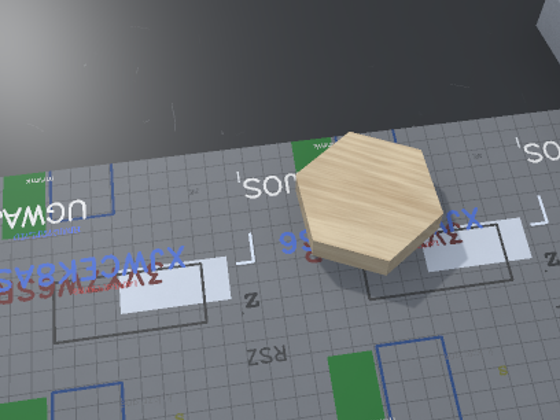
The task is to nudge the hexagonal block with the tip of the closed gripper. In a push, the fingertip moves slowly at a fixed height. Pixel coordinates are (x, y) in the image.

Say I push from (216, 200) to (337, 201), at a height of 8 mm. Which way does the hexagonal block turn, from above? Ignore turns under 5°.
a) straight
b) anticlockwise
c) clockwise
a
